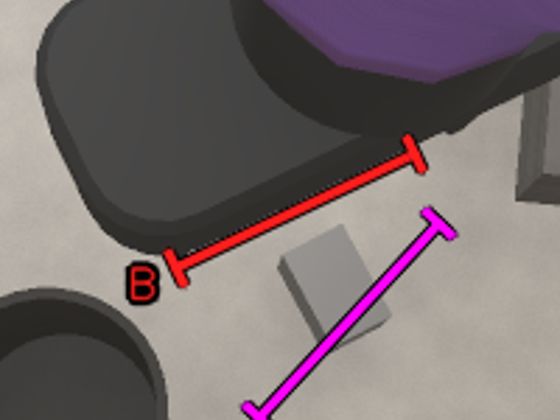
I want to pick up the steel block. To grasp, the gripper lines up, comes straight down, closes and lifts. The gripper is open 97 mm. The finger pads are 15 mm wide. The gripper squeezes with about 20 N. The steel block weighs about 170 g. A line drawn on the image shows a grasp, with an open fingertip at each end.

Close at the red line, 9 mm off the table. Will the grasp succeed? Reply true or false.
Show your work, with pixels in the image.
Open fingertips: [175, 268] and [414, 154]
Way in: clear.
Between the pads: nothing. They close 6 mm to the side of it.
Answer: false
